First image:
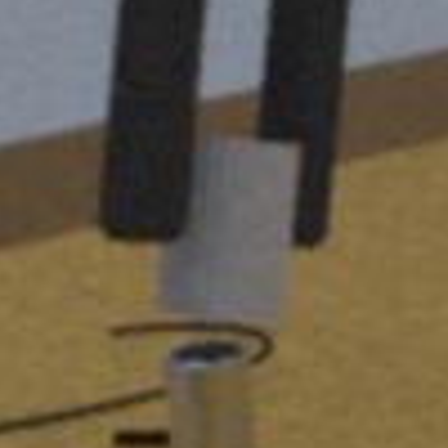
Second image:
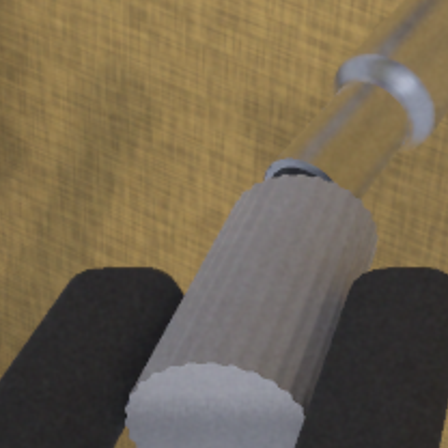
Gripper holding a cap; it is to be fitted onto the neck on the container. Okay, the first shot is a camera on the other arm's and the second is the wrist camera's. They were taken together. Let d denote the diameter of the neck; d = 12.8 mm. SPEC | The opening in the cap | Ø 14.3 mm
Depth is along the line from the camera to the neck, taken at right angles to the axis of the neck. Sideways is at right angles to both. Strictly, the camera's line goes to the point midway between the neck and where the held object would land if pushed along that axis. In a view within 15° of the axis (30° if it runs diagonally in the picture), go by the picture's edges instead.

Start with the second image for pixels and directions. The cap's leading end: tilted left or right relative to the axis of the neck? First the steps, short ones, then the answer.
Leading end at [304, 232]
20 mm back along its center line: [241, 376]
If it were straight, that would be at [194, 369]
The difference has a component of 40.3 px right
At about 9.19 px/mm, that's 40.3 / 9.19 = 4.4 mm
Its rear end leans asin(4.4 / 20) = 13° that way, so its leading end points left
Final answer: left

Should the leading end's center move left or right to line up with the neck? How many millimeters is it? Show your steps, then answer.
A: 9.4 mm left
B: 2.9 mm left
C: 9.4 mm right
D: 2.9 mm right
Leading end at [304, 232], neck at [303, 198]
Gap along the axis ≈ 4.9 mm
Pushed straight on, it lands at [326, 204]
Its miss has a component of 21.5 px right
Scale that way ≈ 7.4 px/mm
Offset = 21.5 / 7.4 = 2.9 mm
Final answer: B
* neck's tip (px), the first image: [205, 352]
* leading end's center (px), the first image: [218, 314]
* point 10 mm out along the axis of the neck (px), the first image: [198, 286]
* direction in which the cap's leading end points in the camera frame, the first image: [-0.10, 0.99, 0.09]
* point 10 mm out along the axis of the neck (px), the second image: [255, 255]
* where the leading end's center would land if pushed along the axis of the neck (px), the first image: [221, 345]

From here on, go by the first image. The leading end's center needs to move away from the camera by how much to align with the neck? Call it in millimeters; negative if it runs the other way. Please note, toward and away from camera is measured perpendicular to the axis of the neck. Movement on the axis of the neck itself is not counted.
-2.4

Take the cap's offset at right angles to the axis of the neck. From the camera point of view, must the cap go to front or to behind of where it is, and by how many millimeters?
To front, 2.4 mm
